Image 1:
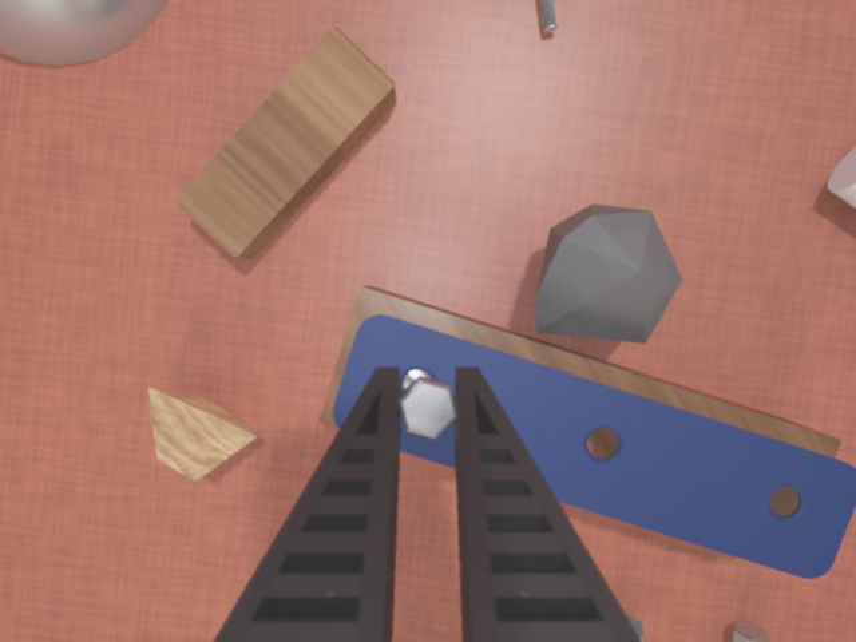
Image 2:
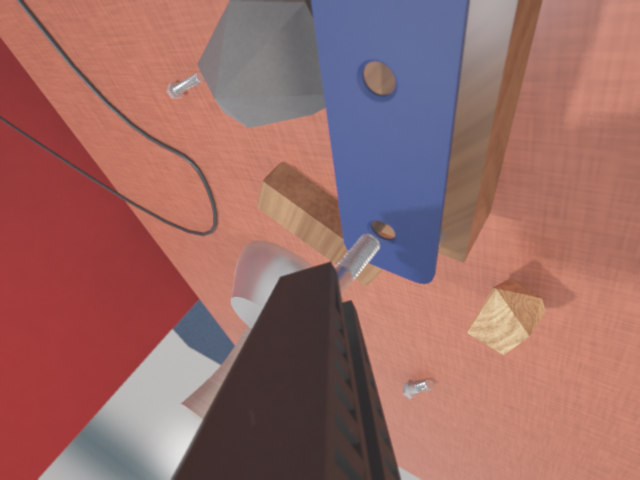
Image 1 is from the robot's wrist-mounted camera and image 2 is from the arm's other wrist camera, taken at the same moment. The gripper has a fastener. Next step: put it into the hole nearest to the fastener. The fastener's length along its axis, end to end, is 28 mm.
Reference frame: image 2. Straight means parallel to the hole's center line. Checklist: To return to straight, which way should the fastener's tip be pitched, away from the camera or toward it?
The tip should be pitched 3° toward the camera.
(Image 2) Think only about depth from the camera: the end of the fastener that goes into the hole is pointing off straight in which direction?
Away from the camera
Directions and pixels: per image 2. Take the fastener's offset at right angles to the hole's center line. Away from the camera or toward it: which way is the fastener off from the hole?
away
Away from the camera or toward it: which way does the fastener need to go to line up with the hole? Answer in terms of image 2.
toward
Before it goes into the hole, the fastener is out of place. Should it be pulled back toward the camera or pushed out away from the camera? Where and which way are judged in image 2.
Pulled back
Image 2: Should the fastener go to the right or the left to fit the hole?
It should go to the right.
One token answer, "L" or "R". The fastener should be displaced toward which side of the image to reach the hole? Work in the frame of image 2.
R
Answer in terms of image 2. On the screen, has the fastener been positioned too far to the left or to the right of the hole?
It has been positioned too far to the left.
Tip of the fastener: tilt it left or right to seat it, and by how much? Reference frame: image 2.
Left by 4°
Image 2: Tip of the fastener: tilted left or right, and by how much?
Right by 4°
